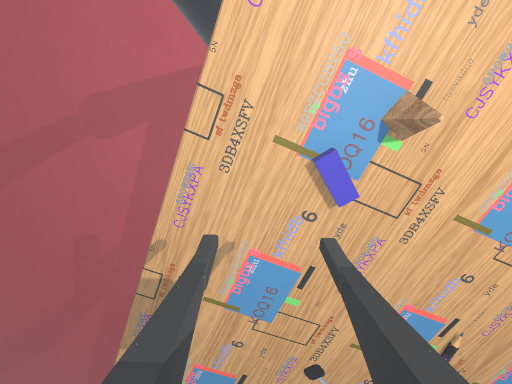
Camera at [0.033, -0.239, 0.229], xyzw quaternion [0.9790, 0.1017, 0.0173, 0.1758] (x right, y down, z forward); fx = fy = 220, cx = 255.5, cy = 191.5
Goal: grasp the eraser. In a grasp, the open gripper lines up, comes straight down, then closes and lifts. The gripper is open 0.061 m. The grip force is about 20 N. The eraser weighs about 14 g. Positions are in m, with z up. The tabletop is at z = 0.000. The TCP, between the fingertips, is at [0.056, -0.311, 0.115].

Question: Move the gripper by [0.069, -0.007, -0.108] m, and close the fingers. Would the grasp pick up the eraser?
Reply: No.

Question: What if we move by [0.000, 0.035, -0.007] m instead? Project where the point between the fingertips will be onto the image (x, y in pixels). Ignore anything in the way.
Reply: [282, 183]

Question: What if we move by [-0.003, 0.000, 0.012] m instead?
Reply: [264, 253]

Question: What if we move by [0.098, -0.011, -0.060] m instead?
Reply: [368, 234]

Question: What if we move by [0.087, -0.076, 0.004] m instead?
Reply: [362, 353]

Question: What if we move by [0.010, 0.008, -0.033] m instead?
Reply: [282, 210]

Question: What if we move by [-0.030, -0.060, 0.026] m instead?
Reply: [196, 346]

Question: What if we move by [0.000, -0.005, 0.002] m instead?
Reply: [267, 250]

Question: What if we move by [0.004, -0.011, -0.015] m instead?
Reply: [270, 244]
